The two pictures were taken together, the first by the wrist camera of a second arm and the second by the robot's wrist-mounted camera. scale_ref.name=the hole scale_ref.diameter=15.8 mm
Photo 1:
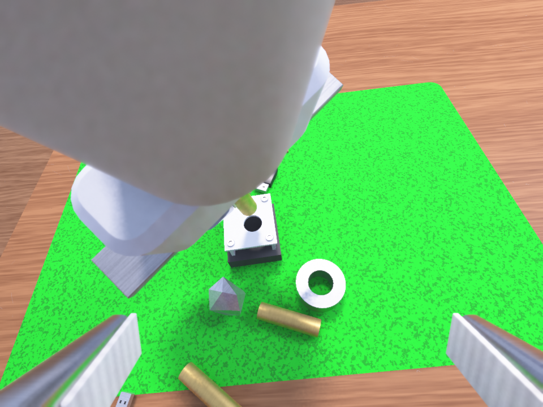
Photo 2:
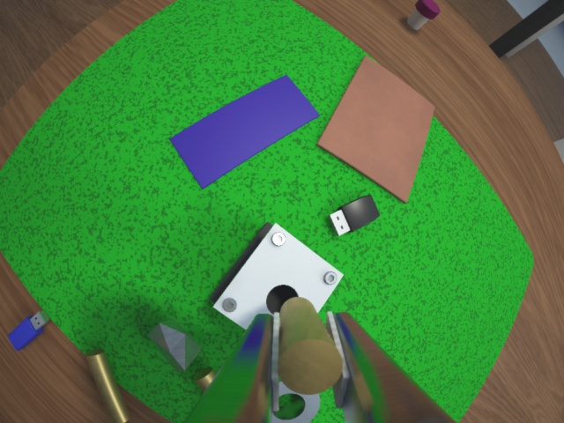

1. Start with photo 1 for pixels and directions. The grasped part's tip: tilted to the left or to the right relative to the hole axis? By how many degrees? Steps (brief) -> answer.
Tip at (248, 207)
10 mm back along its center line: (244, 202)
If it were straight, that would be at (246, 200)
The difference has a component of 2.4 px to the left
At about 1.37 px/mm, that's 2.4 / 1.37 = 1.8 mm
Its back end leans asin(1.8 / 10) = 10° that way, so its tip points to the right
Final answer: 10° right

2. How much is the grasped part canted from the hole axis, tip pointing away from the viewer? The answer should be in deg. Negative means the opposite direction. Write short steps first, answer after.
Tip at (248, 207)
10 mm back along its center line: (244, 202)
If it were straight, that would be at (246, 200)
The difference has a component of 1.2 px toward the viewer
At about 1.13 px/mm, that's 1.2 / 1.13 = 1.1 mm
Its back end leans asin(1.1 / 10) = 6° that way, so its tip points away from the viewer
Final answer: 6

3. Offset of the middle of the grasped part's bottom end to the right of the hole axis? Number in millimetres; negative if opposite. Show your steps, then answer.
Tip at (248, 207), hole at (252, 223)
Gap along the axis ≈ 25.7 mm
Pushed straight in, it lands at (253, 223)
Its miss has a component of 0.5 px to the right
Scale that way ≈ 1.19 px/mm
Offset = 0.5 / 1.19 = 0.4 mm
Final answer: 0.4
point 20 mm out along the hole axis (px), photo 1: (249, 211)
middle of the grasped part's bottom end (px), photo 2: (297, 314)
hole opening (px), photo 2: (282, 301)
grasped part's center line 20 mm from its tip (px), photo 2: (301, 329)
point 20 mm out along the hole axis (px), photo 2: (293, 310)
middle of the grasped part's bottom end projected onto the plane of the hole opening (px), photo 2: (283, 301)
